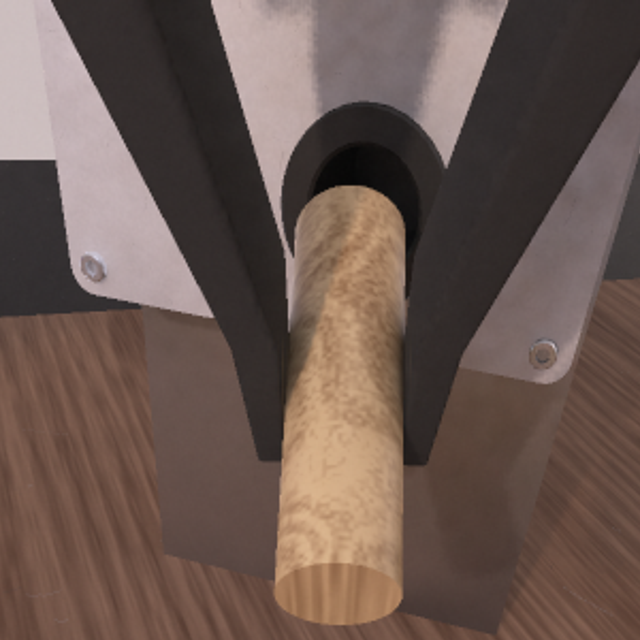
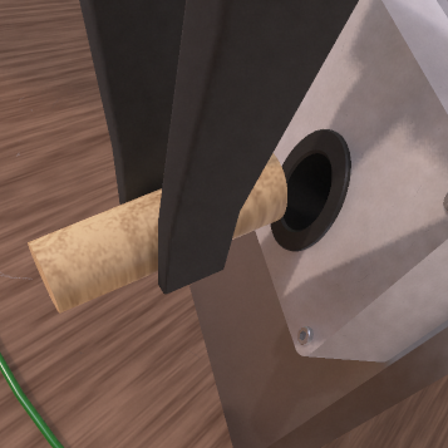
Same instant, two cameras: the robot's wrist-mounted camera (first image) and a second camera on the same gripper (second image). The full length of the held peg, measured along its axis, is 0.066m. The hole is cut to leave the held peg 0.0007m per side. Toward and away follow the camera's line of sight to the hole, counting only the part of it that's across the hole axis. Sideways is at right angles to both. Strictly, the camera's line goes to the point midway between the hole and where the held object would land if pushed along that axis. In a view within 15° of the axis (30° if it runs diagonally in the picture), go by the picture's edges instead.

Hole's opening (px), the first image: (363, 215)
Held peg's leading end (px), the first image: (350, 238)
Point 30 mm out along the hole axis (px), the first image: (312, 268)
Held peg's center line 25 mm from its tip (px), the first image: (345, 361)
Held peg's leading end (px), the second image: (268, 185)
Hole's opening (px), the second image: (303, 192)
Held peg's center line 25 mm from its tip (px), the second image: (187, 219)
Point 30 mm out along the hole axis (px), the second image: (215, 168)
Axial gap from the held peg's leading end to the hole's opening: 0.013 m
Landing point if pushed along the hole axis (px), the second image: (305, 195)
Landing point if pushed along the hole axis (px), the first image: (370, 216)

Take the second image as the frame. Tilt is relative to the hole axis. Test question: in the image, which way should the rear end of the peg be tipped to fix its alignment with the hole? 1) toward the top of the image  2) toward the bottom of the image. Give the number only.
1

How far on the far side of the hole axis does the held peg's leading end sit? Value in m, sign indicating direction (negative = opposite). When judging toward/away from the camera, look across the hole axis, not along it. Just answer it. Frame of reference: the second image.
-0.001

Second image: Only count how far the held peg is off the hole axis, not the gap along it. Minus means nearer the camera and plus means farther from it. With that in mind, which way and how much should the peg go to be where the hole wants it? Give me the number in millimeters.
+1 mm

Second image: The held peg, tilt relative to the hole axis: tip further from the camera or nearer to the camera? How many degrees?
0.8° nearer
